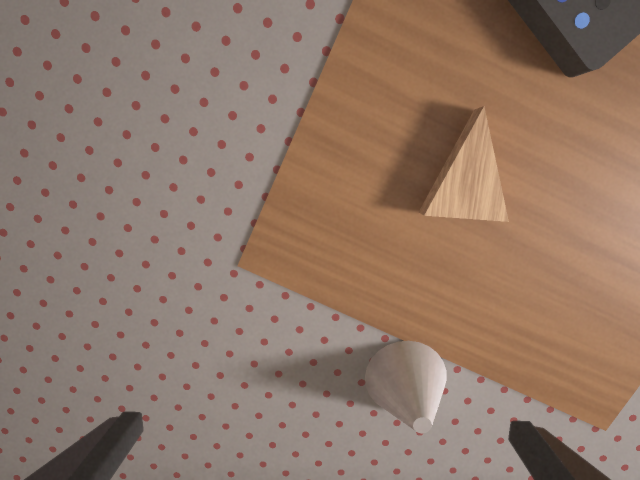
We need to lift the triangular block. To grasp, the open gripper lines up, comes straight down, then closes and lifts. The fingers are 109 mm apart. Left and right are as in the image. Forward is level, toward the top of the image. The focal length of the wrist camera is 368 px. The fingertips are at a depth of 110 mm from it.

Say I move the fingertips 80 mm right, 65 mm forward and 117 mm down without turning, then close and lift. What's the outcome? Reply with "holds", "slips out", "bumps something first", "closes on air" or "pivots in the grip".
holds

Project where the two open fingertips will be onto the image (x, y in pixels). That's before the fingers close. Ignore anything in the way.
[371, 181] and [565, 183]

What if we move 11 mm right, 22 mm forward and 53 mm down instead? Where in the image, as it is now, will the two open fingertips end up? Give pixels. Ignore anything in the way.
[223, 292] and [480, 296]

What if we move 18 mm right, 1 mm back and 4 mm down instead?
[208, 415] and [562, 423]

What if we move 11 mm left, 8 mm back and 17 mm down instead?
[138, 406] and [449, 413]

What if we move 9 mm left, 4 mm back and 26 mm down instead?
[155, 381] and [450, 388]

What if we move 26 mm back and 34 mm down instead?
[192, 417] and [461, 424]

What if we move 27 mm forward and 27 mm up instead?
[68, 400] and [584, 412]

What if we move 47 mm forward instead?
[126, 273] and [527, 279]

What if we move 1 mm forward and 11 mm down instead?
[160, 396] and [492, 403]
